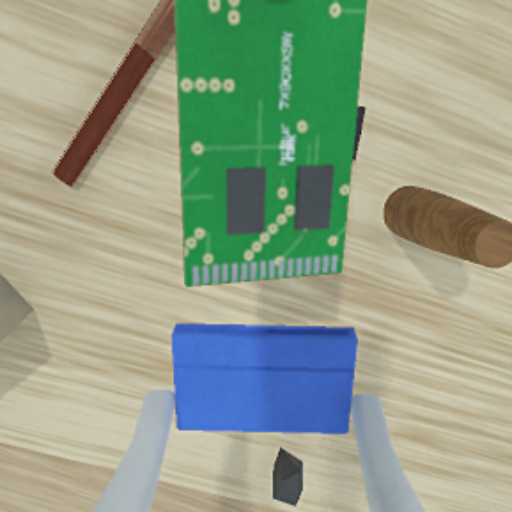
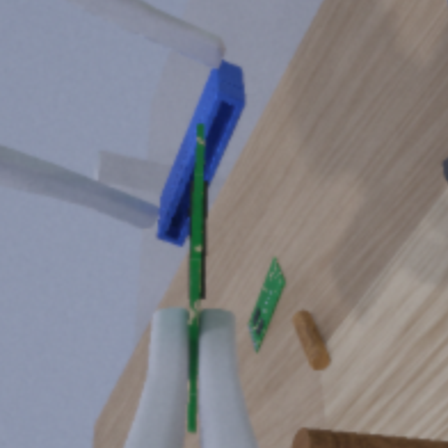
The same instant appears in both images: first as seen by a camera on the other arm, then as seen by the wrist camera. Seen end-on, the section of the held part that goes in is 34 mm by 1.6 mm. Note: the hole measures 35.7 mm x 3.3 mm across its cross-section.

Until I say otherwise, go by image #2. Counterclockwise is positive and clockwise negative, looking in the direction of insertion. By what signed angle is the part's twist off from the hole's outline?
+21°
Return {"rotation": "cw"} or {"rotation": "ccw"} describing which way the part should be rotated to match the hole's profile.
{"rotation": "cw"}
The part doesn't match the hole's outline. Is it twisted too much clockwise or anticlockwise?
anticlockwise
